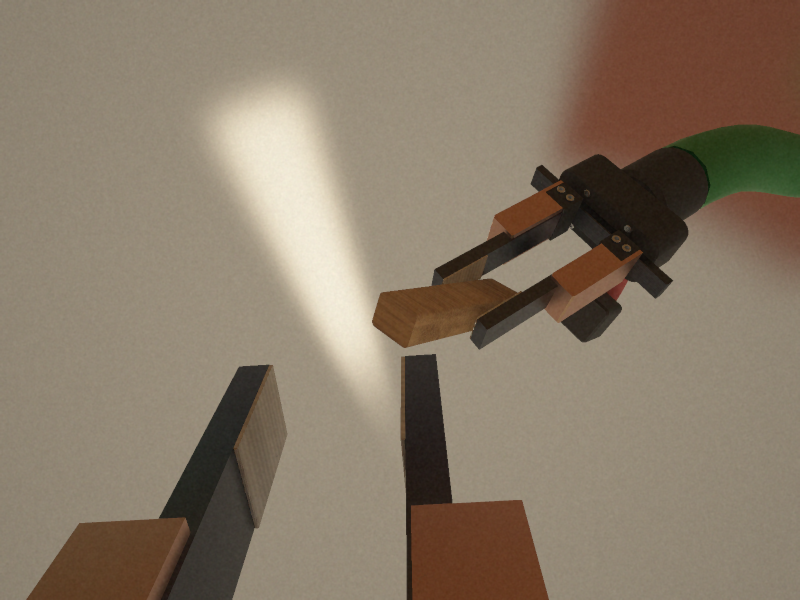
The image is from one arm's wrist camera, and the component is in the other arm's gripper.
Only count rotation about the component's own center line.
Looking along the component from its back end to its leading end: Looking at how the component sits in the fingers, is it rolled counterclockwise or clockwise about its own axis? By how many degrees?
Clockwise, 18 deg

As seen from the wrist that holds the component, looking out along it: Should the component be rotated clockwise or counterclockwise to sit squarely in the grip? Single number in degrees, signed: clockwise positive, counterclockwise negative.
-18
